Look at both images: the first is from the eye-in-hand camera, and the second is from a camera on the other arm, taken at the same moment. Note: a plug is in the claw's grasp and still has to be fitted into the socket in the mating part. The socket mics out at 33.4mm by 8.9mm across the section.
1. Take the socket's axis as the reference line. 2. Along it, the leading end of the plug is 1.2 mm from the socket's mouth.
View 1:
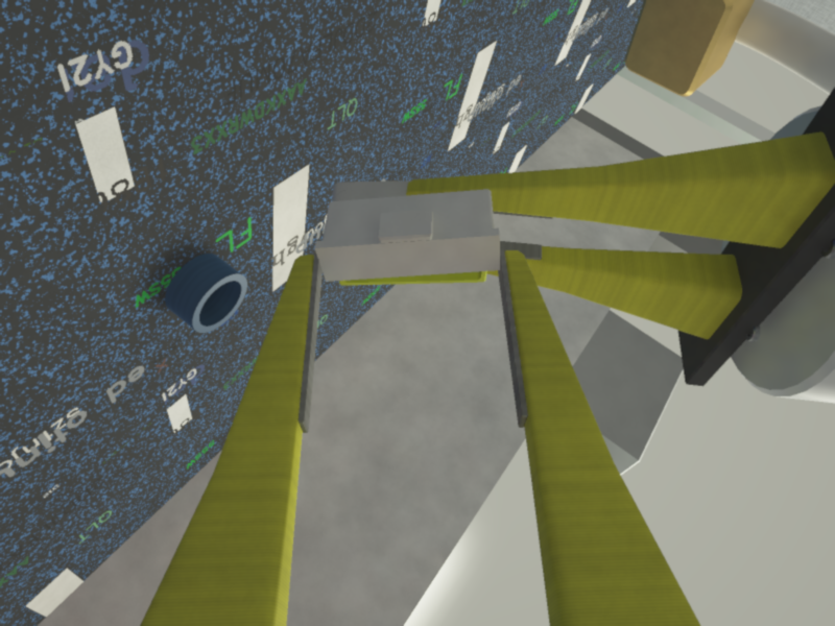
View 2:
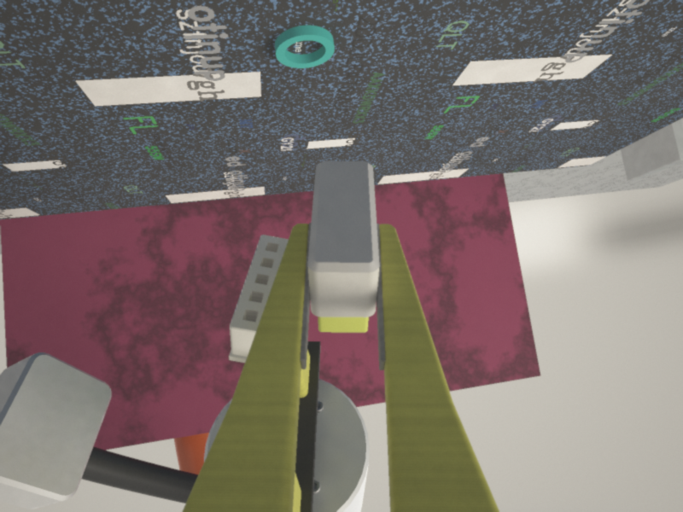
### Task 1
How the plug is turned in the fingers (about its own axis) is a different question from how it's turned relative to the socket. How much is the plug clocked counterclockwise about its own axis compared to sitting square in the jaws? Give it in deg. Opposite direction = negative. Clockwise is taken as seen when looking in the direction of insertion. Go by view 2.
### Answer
6.2
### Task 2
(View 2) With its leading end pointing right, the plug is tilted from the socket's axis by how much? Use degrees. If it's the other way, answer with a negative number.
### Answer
7.0
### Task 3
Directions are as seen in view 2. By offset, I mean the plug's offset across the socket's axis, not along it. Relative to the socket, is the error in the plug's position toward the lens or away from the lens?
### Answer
Away from the lens
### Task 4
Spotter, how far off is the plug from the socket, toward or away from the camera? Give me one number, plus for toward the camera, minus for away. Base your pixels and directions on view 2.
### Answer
-3 mm
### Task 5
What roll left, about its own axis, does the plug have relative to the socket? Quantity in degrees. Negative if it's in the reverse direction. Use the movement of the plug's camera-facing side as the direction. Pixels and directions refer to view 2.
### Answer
6.4
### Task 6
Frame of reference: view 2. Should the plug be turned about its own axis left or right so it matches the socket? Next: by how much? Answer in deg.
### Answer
Right, 6.4 degrees
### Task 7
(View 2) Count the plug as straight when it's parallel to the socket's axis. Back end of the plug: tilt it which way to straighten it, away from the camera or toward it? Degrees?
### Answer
Toward the camera, 3.6°
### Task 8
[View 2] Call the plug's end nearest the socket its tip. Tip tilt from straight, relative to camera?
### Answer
3.6° toward the camera.
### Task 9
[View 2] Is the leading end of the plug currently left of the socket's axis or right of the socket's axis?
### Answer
Left
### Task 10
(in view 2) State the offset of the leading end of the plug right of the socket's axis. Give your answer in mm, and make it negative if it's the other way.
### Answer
-21
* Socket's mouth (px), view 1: (412, 270)
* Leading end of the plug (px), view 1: (411, 211)
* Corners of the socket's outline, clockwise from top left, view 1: (340, 260), (483, 257), (480, 280), (344, 283)
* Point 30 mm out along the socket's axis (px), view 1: (415, 383)
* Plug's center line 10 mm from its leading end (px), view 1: (409, 243)
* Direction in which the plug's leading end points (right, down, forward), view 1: [0.02, -0.76, 0.65]
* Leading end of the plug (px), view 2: (262, 279)
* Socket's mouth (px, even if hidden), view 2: (343, 277)
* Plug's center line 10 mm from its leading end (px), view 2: (261, 301)
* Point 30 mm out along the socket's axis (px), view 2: (342, 343)
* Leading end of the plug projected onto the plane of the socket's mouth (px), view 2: (261, 276)
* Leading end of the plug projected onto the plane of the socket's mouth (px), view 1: (410, 206)
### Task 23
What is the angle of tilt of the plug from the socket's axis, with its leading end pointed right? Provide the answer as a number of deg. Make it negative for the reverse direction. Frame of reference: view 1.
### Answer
2.6
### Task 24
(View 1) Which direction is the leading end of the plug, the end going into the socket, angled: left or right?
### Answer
right
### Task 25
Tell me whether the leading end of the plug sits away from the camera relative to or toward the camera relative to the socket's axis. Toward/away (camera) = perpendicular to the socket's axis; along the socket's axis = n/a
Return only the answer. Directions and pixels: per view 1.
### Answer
Toward
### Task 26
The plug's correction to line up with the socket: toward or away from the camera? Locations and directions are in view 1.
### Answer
Away
